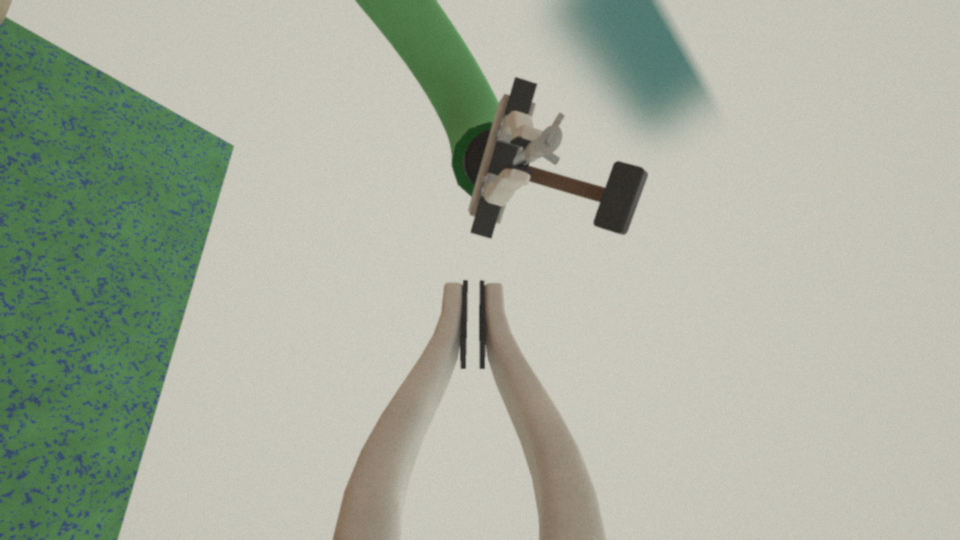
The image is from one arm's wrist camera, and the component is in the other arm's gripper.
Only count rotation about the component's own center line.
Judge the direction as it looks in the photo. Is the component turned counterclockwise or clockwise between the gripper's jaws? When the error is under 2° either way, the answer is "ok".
clockwise
